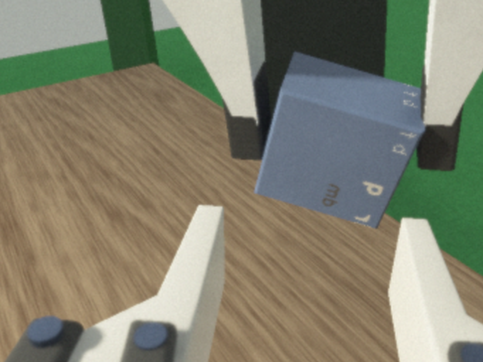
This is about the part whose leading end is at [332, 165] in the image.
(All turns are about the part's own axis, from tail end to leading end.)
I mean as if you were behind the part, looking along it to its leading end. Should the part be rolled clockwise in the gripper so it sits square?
yes
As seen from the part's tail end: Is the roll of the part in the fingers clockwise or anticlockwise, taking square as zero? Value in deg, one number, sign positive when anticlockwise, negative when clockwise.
17
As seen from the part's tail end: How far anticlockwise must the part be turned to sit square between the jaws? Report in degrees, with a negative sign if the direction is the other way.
-17
